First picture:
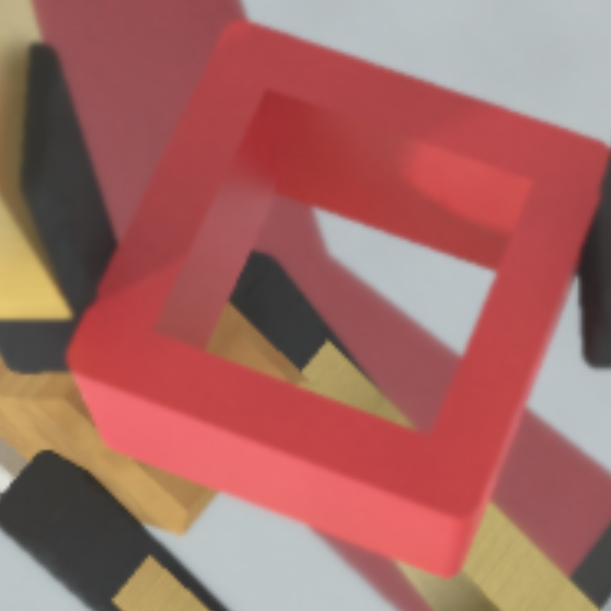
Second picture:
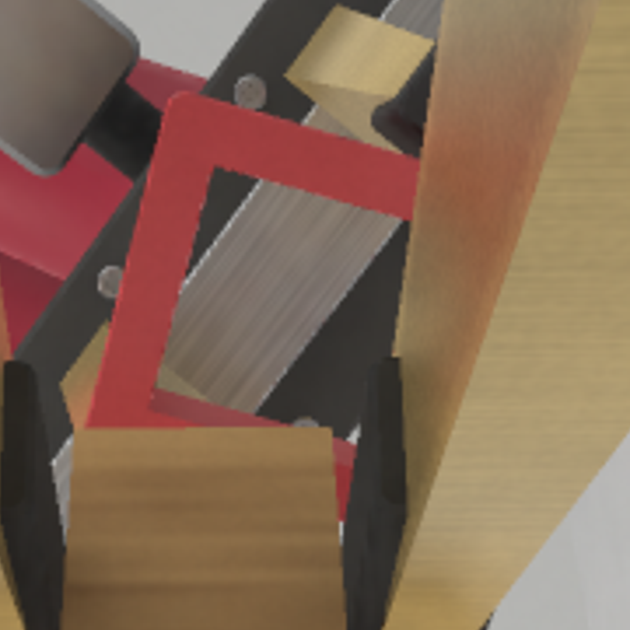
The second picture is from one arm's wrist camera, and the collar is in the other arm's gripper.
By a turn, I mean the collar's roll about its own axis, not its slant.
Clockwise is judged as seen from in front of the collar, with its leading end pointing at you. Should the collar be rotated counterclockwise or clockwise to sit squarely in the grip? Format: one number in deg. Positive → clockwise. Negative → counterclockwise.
22
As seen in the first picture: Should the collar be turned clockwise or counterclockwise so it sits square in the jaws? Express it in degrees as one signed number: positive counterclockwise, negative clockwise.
22
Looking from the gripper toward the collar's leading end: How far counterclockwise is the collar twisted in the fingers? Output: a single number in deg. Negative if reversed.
-22
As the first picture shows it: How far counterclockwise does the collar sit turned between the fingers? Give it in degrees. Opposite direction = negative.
-22
